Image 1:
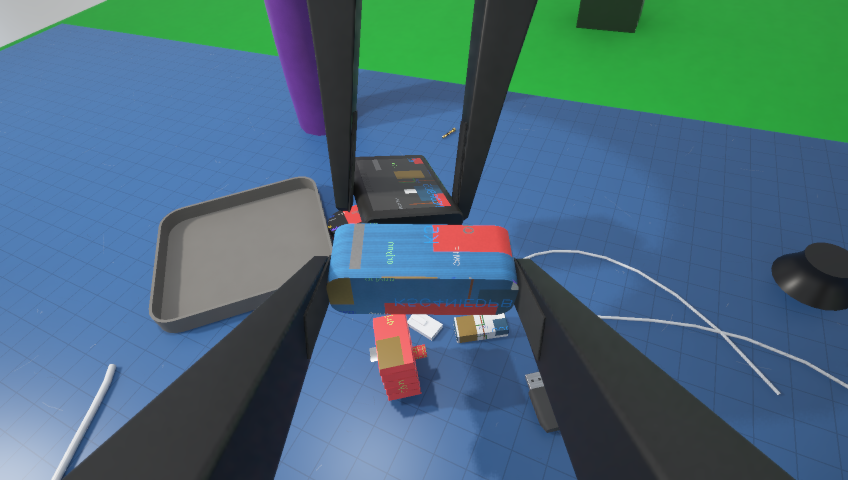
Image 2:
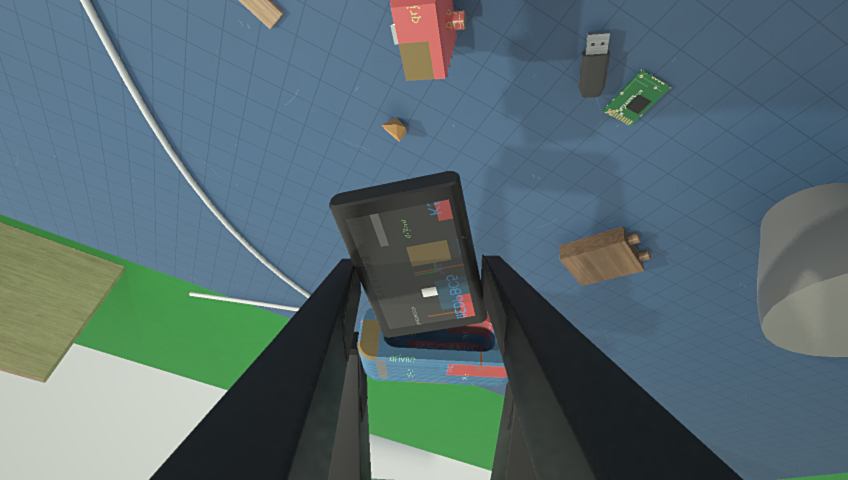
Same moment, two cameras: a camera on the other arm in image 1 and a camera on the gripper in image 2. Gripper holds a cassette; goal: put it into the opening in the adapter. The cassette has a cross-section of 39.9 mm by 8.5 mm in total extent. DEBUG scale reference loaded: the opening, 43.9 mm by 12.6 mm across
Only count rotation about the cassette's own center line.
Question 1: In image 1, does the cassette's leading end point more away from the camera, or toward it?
Toward
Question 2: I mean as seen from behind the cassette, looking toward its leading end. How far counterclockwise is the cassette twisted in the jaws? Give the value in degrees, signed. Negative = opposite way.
-2
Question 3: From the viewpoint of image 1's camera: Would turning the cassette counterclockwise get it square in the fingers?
No
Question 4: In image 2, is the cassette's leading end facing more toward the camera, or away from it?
Away
